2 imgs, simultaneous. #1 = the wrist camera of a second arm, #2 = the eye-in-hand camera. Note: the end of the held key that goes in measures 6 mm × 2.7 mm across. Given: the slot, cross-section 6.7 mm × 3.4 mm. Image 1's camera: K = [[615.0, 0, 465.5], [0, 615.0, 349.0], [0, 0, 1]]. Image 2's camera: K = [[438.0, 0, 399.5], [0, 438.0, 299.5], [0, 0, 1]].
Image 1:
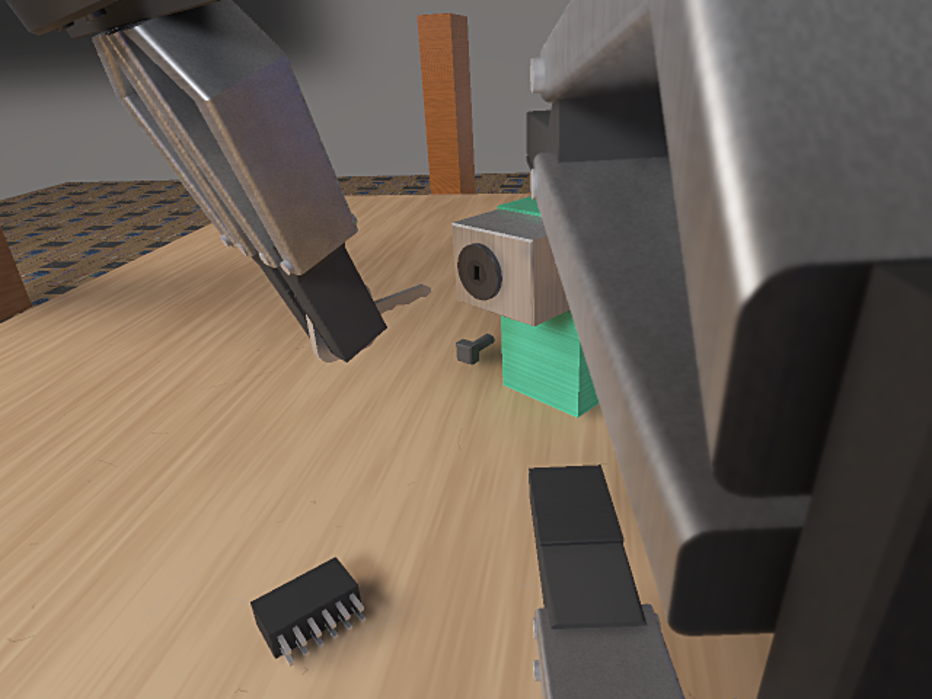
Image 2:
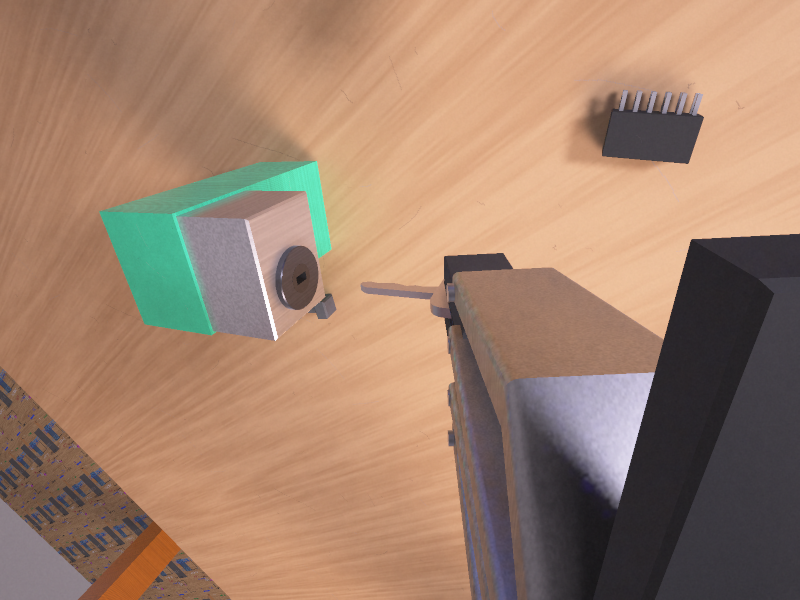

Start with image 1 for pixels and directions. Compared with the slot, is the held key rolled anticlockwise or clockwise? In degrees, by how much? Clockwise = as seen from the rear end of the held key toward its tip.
0 degrees

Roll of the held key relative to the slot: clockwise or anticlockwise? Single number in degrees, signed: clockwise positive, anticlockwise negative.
0
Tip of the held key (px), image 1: (429, 289)
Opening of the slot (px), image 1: (476, 272)
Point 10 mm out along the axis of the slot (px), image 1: (460, 278)
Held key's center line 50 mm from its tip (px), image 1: (329, 326)
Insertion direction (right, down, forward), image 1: [0.72, -0.34, 0.60]
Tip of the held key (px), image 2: (361, 286)
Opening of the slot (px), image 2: (301, 278)
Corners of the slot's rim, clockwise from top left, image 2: (295, 277), (305, 271), (306, 278), (297, 285)
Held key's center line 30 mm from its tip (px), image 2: (436, 292)
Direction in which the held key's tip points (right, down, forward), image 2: [-0.93, -0.09, 0.37]
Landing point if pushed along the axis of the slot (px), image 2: (301, 280)
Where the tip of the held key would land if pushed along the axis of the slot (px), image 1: (475, 272)
